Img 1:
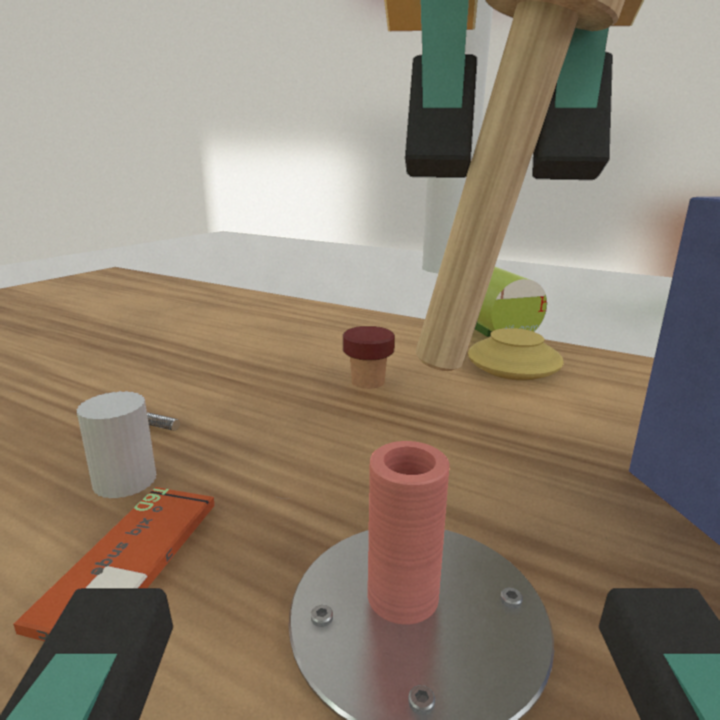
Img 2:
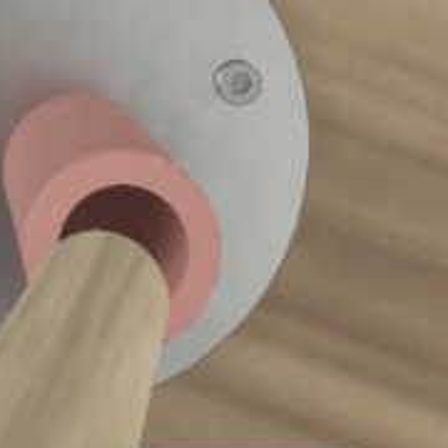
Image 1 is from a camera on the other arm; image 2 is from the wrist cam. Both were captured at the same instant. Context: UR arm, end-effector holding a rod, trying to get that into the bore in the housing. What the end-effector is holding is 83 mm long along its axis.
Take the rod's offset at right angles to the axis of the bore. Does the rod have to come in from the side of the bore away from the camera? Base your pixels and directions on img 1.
No
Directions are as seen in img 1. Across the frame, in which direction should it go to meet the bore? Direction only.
left
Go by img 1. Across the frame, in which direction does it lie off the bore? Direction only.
right
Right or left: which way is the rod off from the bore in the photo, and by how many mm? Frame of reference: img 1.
Right, 4.5 mm
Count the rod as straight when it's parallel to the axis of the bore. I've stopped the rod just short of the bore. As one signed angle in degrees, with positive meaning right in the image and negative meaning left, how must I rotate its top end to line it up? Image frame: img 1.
-12.6°
